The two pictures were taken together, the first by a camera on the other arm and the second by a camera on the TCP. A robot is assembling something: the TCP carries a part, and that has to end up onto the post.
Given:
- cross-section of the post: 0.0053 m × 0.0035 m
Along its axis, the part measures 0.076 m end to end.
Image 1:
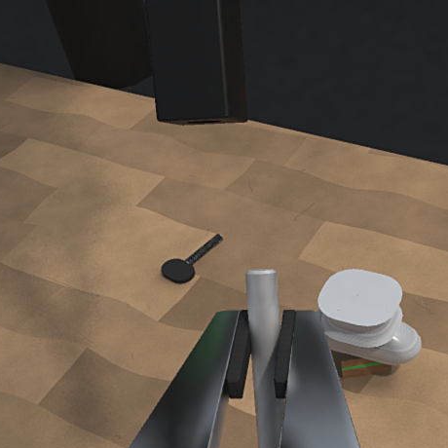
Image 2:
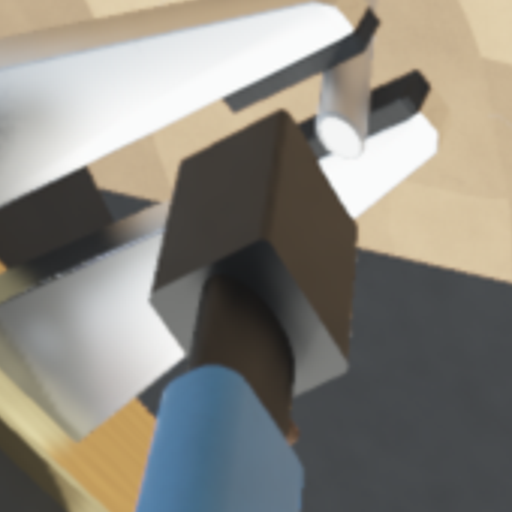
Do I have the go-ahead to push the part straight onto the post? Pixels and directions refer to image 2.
No. Roll the part 12.7° anticlockwise, as seen from its tail end. Move the part 0.0052 m to the right and 0.0052 m away from the viewer. Then push it straight on.
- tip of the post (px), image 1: (260, 269)
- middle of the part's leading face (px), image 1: (204, 121)
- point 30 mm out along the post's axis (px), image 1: (247, 77)
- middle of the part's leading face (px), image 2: (269, 196)
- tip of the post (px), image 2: (340, 137)
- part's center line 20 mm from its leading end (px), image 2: (250, 323)
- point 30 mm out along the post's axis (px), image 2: (323, 305)
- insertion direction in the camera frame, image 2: [0.01, -0.66, 0.75]
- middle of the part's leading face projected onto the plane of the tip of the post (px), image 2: (288, 71)
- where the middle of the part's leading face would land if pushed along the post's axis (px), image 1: (216, 271)

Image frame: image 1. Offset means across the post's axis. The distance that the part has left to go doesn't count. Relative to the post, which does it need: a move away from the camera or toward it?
toward

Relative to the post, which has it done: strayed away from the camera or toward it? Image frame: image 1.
away
